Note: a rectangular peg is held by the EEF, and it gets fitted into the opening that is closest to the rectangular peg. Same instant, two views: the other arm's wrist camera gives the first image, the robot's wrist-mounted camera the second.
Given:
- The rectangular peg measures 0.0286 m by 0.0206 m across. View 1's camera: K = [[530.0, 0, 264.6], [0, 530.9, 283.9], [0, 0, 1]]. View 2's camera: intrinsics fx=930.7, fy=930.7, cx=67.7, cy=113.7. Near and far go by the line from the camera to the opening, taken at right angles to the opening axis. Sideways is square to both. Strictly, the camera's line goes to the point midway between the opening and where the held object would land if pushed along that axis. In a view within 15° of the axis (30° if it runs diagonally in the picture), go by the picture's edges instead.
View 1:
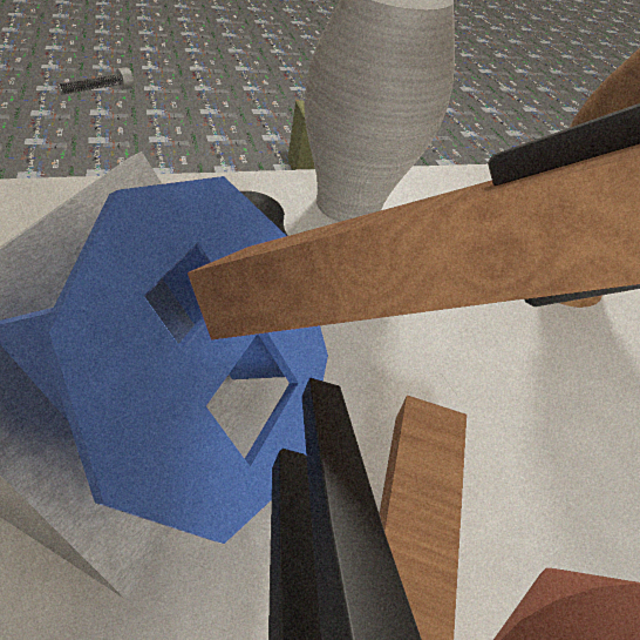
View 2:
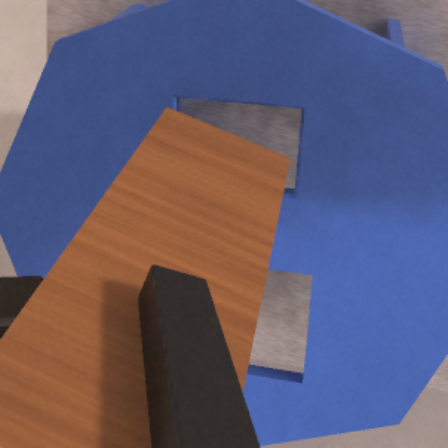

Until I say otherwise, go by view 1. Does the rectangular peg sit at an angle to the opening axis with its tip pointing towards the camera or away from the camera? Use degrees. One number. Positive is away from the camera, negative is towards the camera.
-1
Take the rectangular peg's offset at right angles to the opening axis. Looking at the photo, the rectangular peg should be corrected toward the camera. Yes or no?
No
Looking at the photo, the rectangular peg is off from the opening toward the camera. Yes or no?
Yes
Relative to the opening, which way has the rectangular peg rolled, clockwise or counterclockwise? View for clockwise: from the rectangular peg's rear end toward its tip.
Clockwise
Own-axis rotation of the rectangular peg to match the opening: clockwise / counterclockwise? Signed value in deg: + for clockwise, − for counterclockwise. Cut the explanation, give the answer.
-18
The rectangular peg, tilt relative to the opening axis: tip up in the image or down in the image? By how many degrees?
0°
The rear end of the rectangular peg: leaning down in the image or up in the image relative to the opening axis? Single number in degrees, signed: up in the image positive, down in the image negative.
0
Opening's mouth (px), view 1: (190, 295)
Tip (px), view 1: (230, 290)
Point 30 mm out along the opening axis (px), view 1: (257, 281)
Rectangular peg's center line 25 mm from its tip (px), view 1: (295, 277)
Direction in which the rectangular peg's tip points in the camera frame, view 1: [-0.76, 0.16, 0.63]
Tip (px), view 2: (210, 173)
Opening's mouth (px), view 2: (234, 146)
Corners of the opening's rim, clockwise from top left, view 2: (176, 98), (301, 109), (294, 195), (172, 181)
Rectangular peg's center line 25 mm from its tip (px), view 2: (192, 214)
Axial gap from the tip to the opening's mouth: 20.6 mm
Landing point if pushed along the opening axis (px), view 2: (223, 145)
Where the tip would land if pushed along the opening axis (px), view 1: (186, 299)
